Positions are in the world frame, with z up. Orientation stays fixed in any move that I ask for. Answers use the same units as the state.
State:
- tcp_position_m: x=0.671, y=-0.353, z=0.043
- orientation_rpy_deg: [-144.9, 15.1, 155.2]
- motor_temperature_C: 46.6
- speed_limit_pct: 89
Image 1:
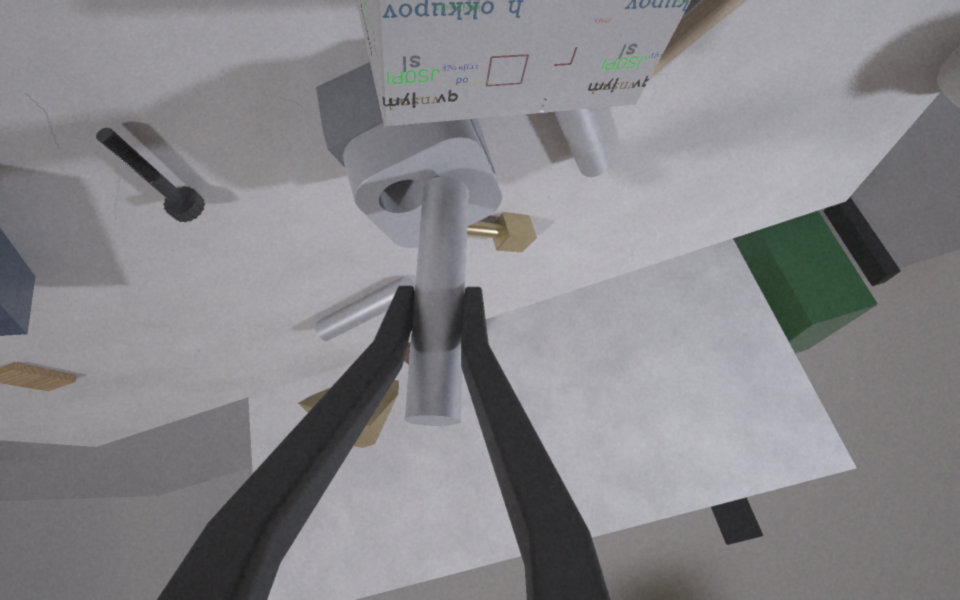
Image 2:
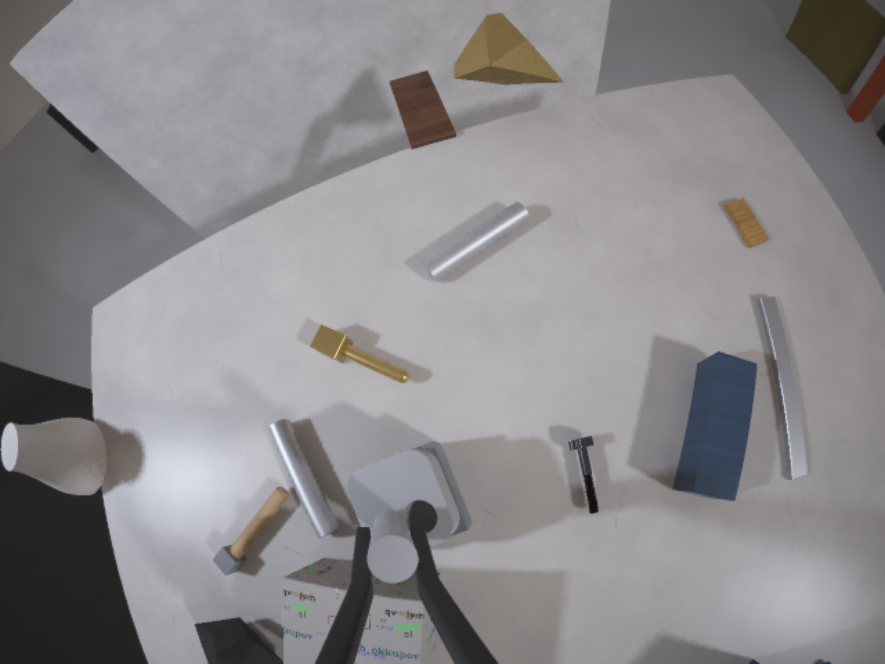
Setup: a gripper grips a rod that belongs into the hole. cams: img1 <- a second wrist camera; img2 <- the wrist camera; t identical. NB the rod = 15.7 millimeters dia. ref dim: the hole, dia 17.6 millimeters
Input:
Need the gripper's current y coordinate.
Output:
-0.353 m
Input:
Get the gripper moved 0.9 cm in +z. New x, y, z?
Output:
x=0.671, y=-0.353, z=0.052
